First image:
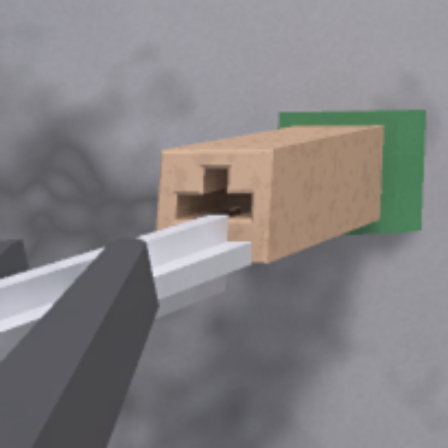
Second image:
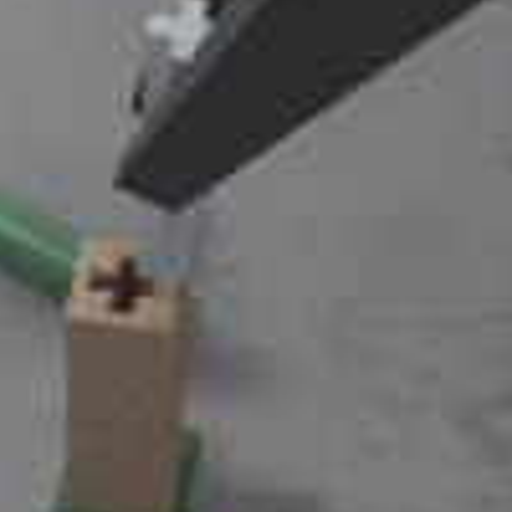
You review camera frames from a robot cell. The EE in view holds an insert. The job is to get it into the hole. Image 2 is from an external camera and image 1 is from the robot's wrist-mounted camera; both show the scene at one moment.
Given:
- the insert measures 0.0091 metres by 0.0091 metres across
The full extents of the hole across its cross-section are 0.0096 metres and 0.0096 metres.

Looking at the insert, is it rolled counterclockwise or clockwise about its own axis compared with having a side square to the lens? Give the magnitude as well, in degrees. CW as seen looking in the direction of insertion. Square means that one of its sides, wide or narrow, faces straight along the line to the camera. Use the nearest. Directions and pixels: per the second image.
5 deg clockwise
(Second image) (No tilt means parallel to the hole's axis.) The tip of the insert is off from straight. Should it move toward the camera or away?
toward
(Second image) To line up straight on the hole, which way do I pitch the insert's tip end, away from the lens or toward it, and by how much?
Toward the lens, 7°
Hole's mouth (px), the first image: (212, 206)
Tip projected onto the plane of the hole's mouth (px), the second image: (171, 279)
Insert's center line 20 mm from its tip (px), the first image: (118, 287)
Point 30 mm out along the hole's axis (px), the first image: (89, 240)
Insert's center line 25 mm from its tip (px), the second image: (179, 158)
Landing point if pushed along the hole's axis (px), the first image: (222, 250)
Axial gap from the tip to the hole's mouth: 2 mm
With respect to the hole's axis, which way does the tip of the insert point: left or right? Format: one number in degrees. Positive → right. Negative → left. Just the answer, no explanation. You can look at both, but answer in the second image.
-1
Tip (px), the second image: (171, 271)
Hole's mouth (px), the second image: (127, 283)
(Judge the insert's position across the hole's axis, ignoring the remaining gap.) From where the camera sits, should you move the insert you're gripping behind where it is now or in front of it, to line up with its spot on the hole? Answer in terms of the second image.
In front
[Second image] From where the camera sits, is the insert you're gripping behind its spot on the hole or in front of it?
Behind
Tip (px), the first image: (216, 252)
